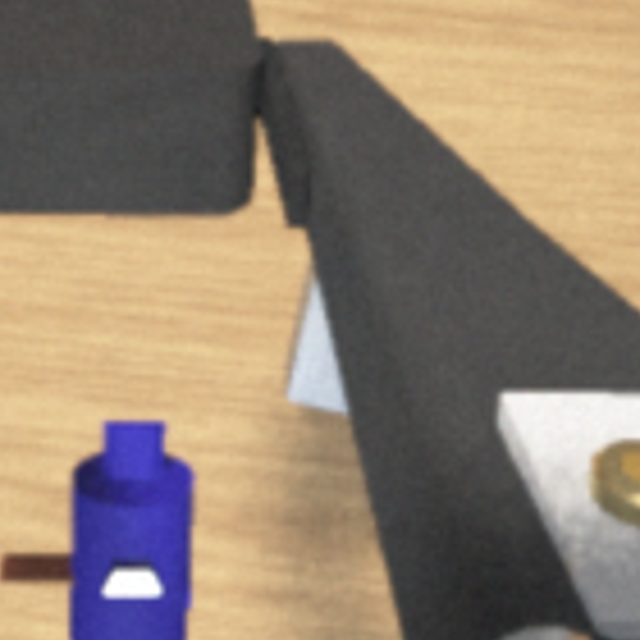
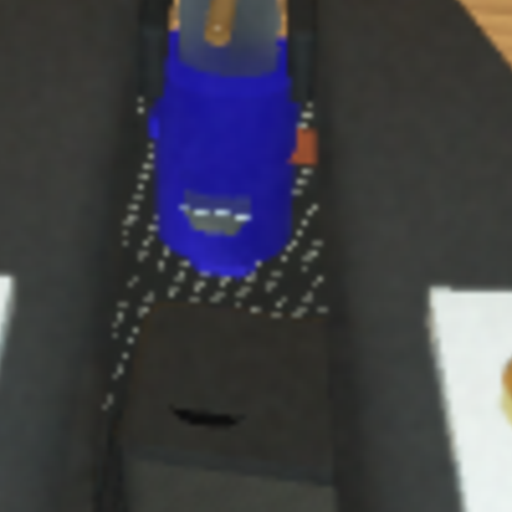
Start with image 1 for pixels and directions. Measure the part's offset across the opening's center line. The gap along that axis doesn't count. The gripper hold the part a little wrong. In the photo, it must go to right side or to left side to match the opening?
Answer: Right side
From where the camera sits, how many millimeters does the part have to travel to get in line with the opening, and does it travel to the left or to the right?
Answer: 1.3 mm, to the right
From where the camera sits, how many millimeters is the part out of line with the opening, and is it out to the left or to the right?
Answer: 1.3 mm, to the left
